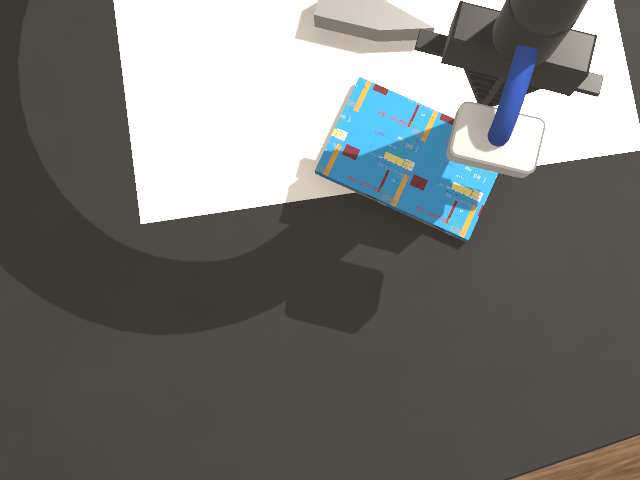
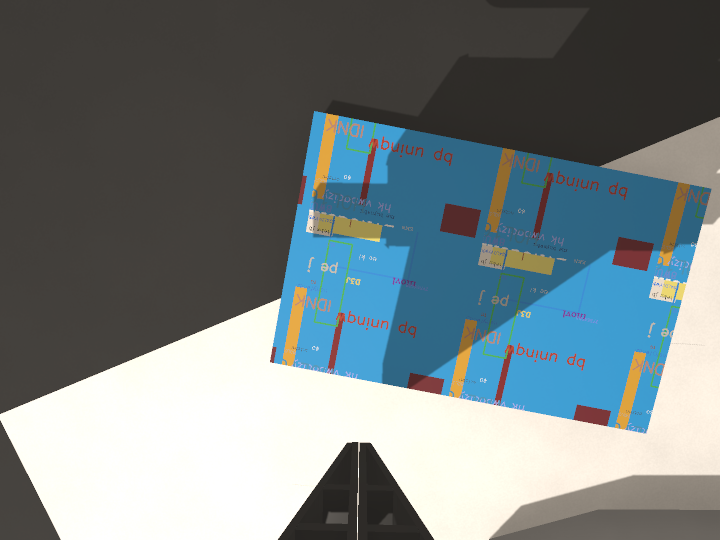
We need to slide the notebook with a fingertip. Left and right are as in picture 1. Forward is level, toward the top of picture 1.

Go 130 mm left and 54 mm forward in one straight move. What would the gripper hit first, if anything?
Nothing
